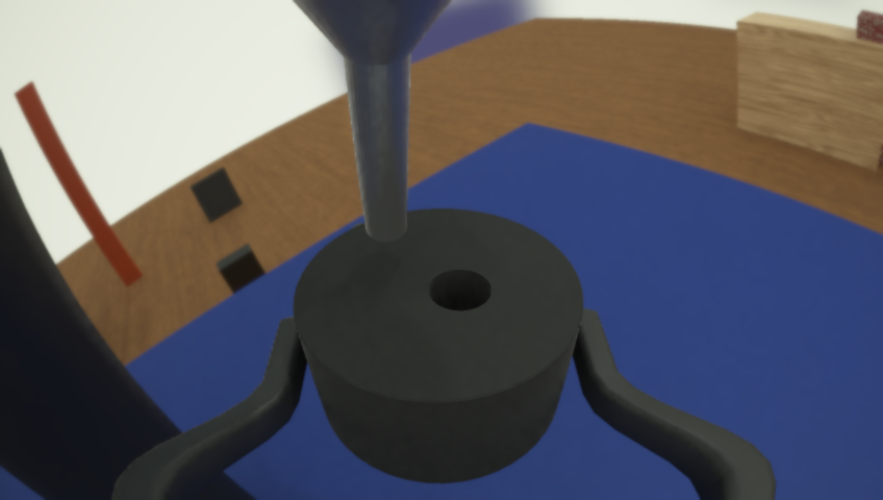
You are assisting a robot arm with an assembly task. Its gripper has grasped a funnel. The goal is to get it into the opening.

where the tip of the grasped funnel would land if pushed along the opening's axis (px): [389, 257]

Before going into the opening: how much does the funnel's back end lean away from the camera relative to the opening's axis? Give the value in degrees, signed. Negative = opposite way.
-11

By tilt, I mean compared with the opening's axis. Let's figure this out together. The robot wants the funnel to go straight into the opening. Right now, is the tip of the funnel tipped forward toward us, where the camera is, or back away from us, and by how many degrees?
Back away from us, 11 degrees.
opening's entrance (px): [459, 289]
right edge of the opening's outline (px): [491, 287]
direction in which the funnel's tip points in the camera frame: [-0.04, 0.69, 0.72]

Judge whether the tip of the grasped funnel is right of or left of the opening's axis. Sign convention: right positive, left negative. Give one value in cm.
-1.35

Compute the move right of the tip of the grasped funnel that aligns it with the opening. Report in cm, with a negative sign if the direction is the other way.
1.35

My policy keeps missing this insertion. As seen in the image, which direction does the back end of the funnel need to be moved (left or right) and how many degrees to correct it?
Left, 2 degrees

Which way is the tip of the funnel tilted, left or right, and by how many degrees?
Left, 2 degrees
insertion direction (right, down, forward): [0.02, 0.81, 0.58]

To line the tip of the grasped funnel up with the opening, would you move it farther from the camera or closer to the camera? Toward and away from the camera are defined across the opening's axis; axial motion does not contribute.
closer
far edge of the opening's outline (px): [457, 269]
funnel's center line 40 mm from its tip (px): [376, 28]
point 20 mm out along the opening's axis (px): [460, 194]
